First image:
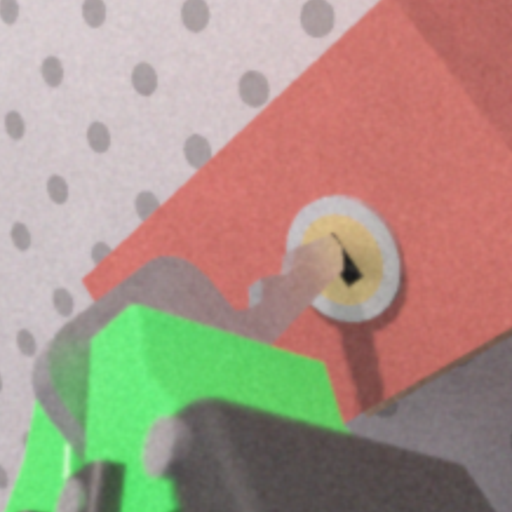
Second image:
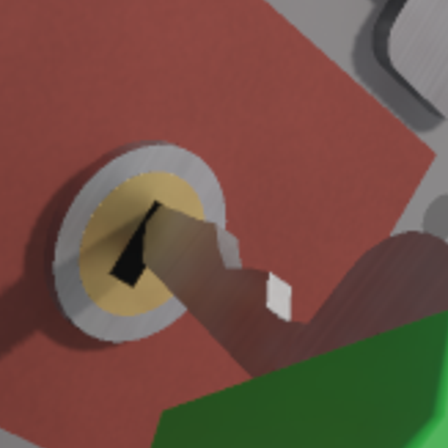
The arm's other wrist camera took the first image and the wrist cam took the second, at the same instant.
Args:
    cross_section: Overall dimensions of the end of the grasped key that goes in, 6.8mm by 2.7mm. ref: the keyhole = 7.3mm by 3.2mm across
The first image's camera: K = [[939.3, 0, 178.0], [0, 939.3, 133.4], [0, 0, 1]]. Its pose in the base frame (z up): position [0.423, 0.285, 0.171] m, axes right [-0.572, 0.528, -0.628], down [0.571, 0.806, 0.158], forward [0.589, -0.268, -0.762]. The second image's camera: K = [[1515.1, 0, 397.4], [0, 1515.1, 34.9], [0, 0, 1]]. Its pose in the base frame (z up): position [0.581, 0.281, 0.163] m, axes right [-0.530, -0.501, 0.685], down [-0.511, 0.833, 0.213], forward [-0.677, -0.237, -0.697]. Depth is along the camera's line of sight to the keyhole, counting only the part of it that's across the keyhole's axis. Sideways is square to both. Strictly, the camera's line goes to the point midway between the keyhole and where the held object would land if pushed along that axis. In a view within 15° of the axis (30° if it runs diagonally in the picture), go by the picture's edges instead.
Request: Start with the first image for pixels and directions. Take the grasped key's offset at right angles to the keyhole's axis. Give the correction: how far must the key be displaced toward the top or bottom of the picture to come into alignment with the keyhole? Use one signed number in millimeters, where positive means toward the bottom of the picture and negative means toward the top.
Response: +2.5 mm
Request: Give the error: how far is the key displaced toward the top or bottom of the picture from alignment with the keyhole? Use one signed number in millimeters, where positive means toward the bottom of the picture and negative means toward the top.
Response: -2.5 mm
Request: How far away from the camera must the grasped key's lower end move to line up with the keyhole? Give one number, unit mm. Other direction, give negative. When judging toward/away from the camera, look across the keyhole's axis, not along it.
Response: -0.1
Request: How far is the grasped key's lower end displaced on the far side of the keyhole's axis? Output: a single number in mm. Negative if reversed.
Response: 0.1
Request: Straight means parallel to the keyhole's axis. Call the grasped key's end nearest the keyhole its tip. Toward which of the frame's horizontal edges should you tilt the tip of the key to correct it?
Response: Toward the bottom edge
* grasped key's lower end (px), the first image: (330, 244)
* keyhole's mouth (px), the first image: (340, 259)
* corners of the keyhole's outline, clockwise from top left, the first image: (318, 243), (333, 231), (364, 276), (348, 287)
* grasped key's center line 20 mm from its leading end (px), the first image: (257, 315)
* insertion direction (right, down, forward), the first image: [0.63, -0.16, 0.76]
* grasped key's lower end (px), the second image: (164, 221)
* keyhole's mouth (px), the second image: (143, 243)
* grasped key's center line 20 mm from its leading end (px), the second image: (276, 332)
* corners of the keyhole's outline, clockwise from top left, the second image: (154, 199), (178, 215), (132, 288), (108, 273)
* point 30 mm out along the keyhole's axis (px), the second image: (381, 373)
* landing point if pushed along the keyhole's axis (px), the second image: (161, 220)
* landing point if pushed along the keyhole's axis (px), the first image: (331, 243)
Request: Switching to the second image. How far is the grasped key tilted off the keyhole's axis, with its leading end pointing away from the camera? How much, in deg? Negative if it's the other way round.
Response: 5
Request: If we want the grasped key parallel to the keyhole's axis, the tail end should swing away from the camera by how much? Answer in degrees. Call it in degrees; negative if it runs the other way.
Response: 5
